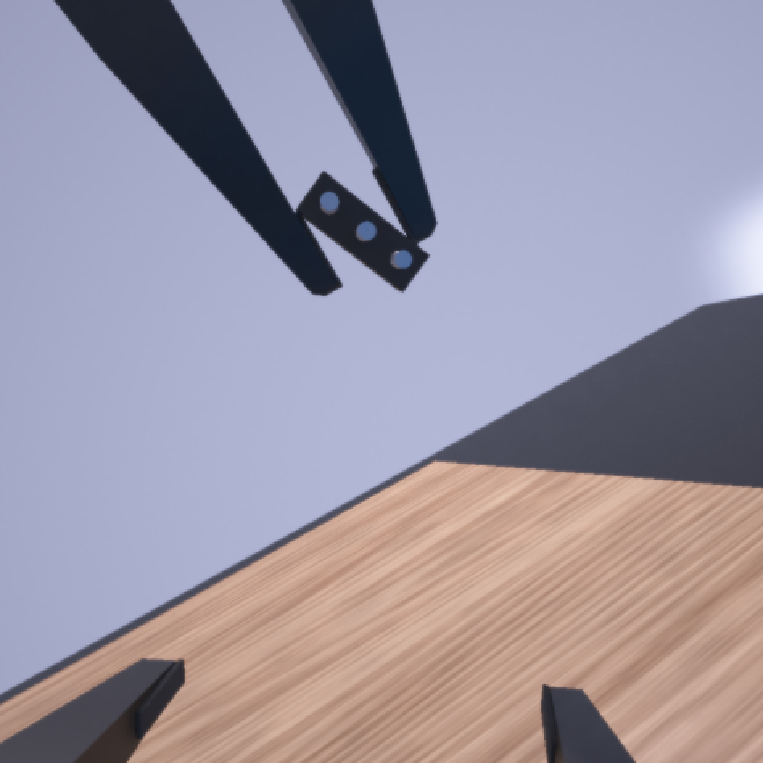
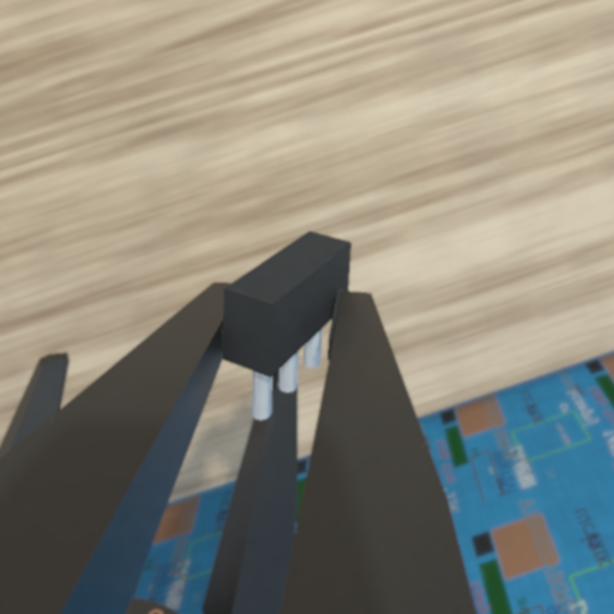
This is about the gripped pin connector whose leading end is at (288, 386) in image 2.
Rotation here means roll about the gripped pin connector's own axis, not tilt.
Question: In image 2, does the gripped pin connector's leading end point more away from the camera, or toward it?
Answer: Away
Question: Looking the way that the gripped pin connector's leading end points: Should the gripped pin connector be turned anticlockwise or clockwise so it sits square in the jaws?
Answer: Anticlockwise
